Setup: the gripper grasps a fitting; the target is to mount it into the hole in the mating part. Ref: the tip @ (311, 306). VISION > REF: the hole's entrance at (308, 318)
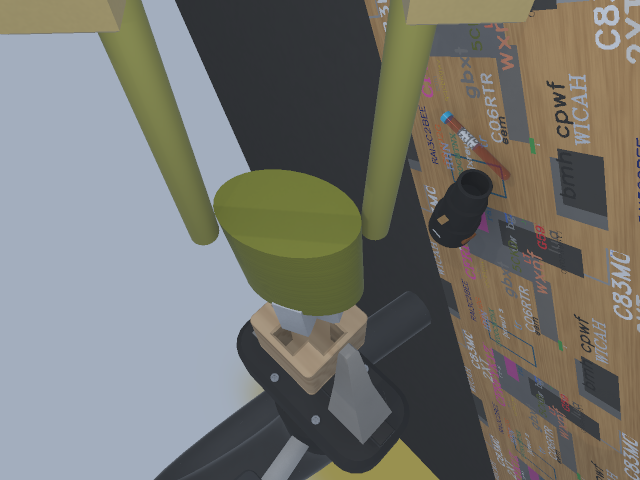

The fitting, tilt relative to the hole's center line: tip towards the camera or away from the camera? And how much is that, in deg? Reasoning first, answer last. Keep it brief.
If it were straight, the fitting would be seen about 22° from end-on
It's seen about 23° from end-on
Its tail end leans 23 - 22 = 1° away from the camera, so its tip points towards the camera
Answer: Towards, 1 deg

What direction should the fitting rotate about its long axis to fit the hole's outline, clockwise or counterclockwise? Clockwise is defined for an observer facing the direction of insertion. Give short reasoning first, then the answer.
Across its tip, its midline runs from (286, 298) to (336, 314)
Matched to the hole, that would run from (292, 289) to (330, 323)
So it's rolled about 24° counterclockwise
Answer: Clockwise

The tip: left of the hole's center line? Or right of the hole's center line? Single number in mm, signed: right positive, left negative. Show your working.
Tip at (311, 306), hole at (308, 318)
Gap along the axis ≈ 18.3 mm
Pushed straight in, it lands at (313, 322)
Its miss has a component of 3.8 px right
Scale that way ≈ 2.35 px/mm
Offset = 3.8 / 2.35 = 1.6 mm
Answer: 1.6

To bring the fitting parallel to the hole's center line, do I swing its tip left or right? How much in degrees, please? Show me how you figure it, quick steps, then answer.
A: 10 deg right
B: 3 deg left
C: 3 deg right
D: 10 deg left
Tip at (311, 306)
50 mm back along its center line: (294, 244)
If it were straight, that would be at (303, 245)
The difference has a component of 8.8 px left
At about 3.21 px/mm, that's 8.8 / 3.21 = 2.7 mm
Its tail end leans asin(2.7 / 50) = 3° that way, so its tip points right
Answer: B

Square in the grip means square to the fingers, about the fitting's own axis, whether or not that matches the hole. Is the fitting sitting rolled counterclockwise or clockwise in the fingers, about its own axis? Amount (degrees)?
Clockwise, 23 deg

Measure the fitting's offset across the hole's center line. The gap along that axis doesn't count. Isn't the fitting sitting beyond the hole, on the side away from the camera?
No

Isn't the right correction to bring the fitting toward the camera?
No
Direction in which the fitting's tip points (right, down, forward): [0.09, 0.50, 0.86]
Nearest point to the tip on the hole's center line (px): (306, 302)
